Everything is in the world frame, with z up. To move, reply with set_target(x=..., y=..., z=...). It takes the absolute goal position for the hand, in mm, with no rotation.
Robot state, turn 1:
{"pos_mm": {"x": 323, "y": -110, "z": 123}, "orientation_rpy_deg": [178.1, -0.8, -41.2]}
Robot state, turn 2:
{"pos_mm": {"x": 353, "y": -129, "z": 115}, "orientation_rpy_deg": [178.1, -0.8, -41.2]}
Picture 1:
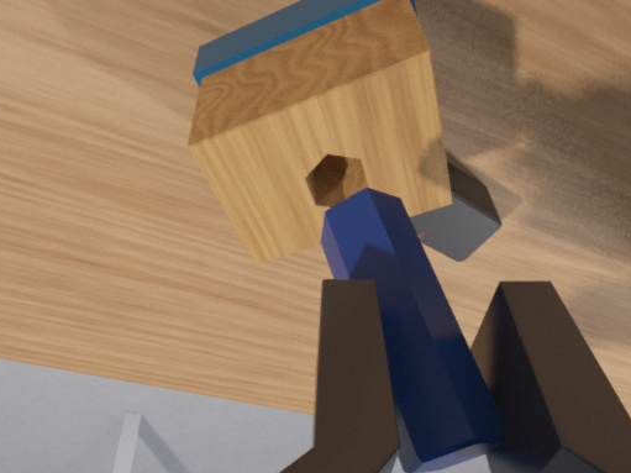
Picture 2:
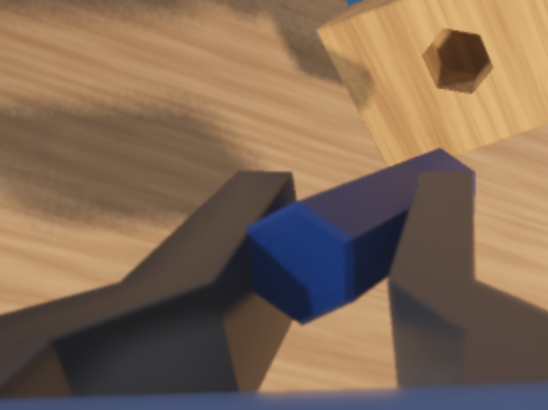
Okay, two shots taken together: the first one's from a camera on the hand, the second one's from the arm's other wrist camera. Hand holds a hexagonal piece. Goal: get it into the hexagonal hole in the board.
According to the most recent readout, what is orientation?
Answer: [178.1, -0.8, -41.2]
